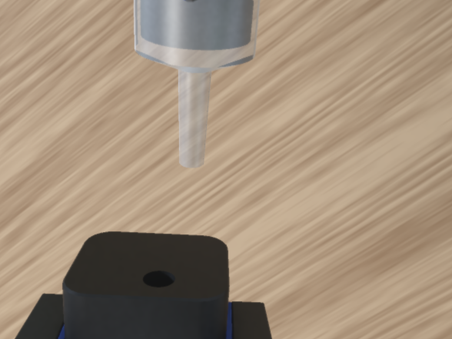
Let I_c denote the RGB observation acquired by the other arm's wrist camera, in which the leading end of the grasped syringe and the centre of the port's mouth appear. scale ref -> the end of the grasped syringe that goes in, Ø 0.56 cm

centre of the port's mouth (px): (159, 278)
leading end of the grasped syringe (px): (191, 162)
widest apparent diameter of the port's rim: 32 px
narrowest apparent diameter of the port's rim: 17 px
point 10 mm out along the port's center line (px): (159, 231)
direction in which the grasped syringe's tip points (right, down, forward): [-0.06, 0.89, 0.46]
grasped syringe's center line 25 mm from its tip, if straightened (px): (197, 19)
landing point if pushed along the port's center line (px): (187, 277)
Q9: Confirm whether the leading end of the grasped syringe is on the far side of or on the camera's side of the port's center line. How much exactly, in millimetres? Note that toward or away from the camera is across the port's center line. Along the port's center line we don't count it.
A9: far side, 0.5 mm
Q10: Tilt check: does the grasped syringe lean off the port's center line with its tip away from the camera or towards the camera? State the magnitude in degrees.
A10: away, 10°
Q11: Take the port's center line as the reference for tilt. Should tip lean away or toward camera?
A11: toward
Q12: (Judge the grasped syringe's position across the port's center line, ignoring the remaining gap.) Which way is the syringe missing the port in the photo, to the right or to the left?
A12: It's missing it to the right.
